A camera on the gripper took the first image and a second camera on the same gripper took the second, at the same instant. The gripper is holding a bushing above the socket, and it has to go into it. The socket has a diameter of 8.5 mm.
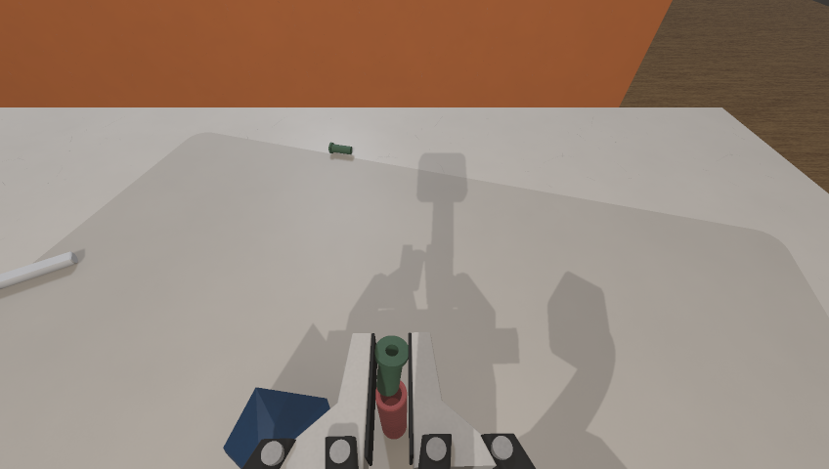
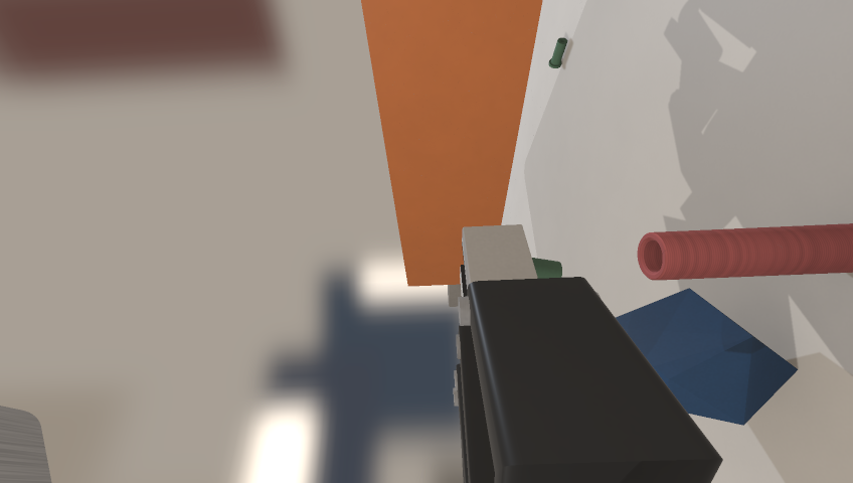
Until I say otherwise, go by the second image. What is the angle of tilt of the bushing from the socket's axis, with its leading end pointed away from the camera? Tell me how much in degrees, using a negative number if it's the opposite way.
-1
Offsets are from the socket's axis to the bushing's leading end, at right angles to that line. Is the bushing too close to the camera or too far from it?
Too close
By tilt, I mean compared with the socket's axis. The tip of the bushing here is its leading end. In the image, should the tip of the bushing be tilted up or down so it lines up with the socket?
up
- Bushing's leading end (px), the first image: [387, 385]
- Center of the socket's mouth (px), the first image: [390, 393]
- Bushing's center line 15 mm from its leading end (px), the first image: [390, 360]
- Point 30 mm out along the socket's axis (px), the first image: [387, 365]
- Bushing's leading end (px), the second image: [557, 275]
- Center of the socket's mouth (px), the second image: [650, 256]
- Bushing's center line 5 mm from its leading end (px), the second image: [537, 272]
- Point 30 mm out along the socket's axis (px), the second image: [535, 261]
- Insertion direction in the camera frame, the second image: [1.00, -0.04, -0.02]
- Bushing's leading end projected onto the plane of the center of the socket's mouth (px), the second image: [657, 271]
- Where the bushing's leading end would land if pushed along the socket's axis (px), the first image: [390, 406]
